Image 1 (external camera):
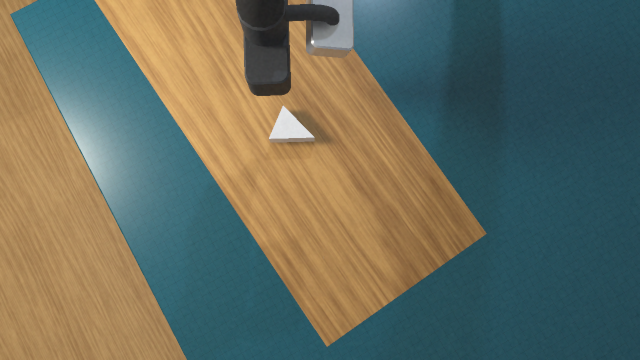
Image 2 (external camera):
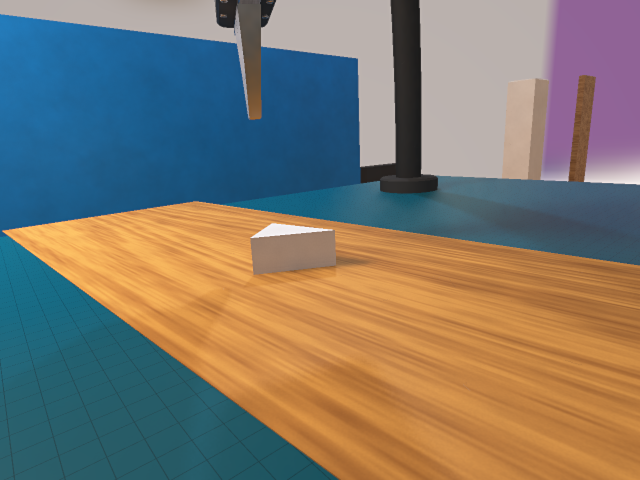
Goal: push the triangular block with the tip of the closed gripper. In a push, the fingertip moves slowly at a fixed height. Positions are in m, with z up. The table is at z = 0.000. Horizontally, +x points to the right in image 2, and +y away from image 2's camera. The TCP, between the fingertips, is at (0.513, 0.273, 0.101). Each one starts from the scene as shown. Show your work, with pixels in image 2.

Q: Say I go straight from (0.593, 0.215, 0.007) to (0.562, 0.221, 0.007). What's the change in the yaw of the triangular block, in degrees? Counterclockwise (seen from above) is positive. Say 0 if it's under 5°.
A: Center of mass: (286, 247)
Path: (372, 256) to (326, 256)
The line of the push goes through the center of mass.
That leaves almost no lever to turn it.
Answer: 0

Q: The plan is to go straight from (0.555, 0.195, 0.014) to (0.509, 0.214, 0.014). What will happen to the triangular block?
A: Center of mass: (286, 247)
Path: (314, 257) to (245, 252)
Looking along the push, its line passes 0.021 m left of the center of mass.
Pushing on the left turns it clockwise.
Answer: It slides, and turns clockwise by about 25° (seen from above).

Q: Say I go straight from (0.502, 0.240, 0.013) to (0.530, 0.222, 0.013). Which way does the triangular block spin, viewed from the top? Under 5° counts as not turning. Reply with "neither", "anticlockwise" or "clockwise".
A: Center of mass: (286, 247)
Path: (242, 244) to (278, 249)
Looking along the push, its line passes 0.006 m right of the center of mass.
Pushing on the right turns it counterclockwise.
Answer: anticlockwise

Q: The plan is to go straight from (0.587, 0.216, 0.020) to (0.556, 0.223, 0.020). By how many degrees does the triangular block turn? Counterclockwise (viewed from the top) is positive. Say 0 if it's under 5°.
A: Center of mass: (286, 247)
Path: (362, 237) to (315, 237)
The line of the push goes through the center of mass.
That leaves almost no lever to turn it.
Answer: 0

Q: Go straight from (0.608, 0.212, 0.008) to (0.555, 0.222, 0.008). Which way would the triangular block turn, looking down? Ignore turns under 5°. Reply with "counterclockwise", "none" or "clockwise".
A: Center of mass: (286, 247)
Path: (396, 254) to (316, 253)
The line of the push goes through the center of mass.
That leaves almost no lever to turn it.
Answer: none

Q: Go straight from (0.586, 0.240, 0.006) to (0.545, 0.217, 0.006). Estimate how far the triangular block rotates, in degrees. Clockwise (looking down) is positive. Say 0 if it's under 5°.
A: Center of mass: (286, 247)
Path: (358, 247) to (301, 259)
Looking along the push, its line passes 0.013 m left of the center of mass.
Pushing on the left turns it clockwise.
Answer: 36

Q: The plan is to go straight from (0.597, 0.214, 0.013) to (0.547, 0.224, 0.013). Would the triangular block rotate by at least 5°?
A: Center of mass: (286, 247)
Path: (379, 248) to (303, 247)
The line of the push goes through the center of mass.
That leaves almost no lever to turn it.
Answer: No
